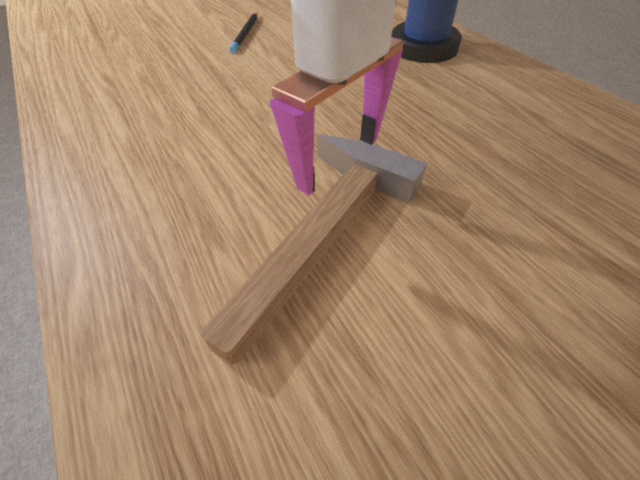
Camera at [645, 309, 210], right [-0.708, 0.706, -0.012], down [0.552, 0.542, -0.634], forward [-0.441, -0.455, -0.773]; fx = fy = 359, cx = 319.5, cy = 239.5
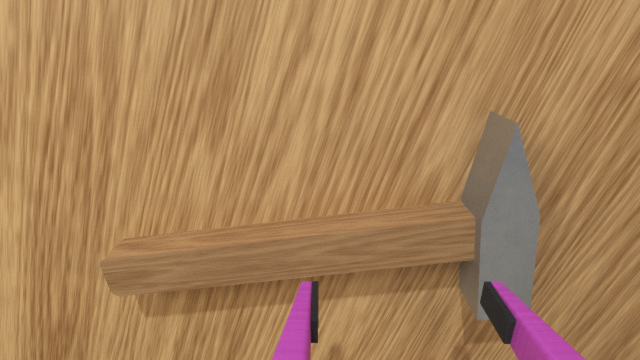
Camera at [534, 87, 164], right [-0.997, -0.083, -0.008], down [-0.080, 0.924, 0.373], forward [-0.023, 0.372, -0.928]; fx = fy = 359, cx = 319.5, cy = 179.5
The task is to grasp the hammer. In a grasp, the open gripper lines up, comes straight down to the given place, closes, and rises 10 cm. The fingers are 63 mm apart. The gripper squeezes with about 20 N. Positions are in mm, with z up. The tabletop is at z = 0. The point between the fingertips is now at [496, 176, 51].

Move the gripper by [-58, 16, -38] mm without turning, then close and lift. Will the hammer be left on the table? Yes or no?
No

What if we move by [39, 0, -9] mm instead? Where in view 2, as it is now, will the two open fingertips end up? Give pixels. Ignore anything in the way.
[222, 270] and [377, 270]

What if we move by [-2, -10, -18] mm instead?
[325, 245] and [474, 245]

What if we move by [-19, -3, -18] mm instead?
[362, 262] and [509, 262]

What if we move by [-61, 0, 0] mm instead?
[474, 302] and [636, 303]
